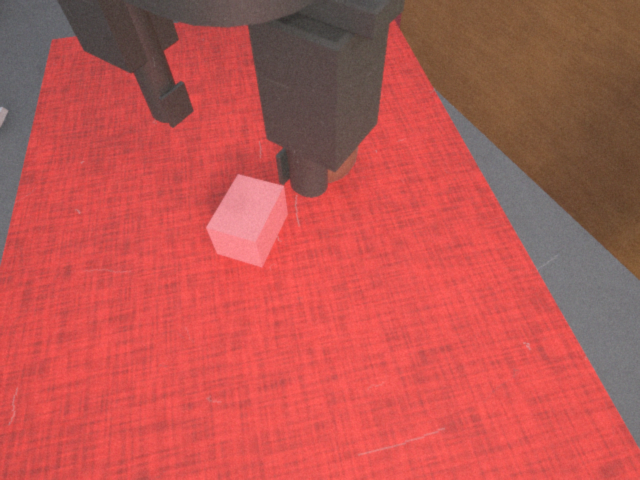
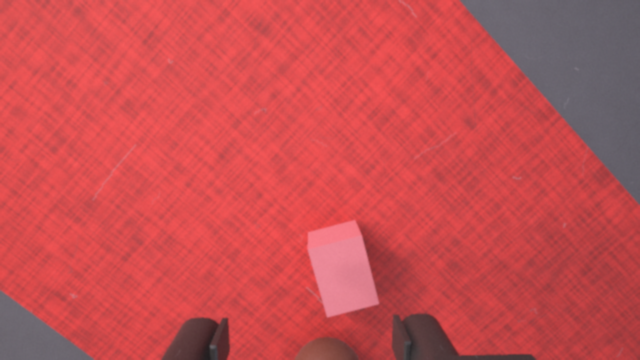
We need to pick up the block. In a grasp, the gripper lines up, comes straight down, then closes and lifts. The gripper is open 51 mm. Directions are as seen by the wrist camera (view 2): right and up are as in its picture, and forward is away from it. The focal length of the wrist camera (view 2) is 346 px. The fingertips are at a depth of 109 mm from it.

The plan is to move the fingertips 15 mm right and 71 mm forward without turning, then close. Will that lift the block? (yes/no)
yes

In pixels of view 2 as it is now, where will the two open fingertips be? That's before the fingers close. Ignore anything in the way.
(294, 271) and (392, 270)
